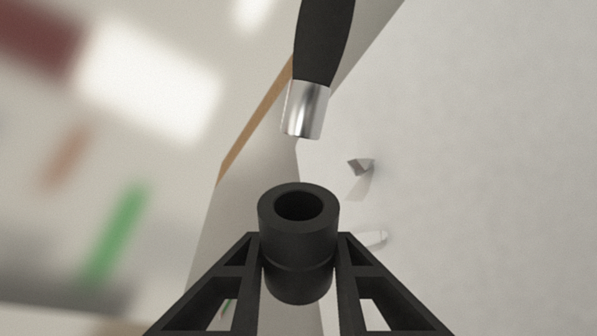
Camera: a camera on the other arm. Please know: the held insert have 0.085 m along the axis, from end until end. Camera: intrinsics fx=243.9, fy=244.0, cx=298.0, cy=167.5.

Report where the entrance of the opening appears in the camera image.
(298, 203)
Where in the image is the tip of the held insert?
(299, 135)
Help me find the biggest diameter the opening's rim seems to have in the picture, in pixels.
49
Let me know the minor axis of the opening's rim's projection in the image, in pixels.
30
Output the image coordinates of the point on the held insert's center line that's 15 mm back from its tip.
(313, 70)
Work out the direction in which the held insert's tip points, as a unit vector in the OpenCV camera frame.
[-0.21, 0.96, 0.21]
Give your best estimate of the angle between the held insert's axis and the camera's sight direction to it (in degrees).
85
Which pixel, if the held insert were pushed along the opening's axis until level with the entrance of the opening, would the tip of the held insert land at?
(299, 179)
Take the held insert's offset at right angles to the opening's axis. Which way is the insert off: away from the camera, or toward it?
away
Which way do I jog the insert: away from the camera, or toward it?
toward
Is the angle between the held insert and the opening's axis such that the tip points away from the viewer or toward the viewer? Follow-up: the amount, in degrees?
17° toward
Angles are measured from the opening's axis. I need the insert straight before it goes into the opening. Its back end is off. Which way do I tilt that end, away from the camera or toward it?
Toward the camera.
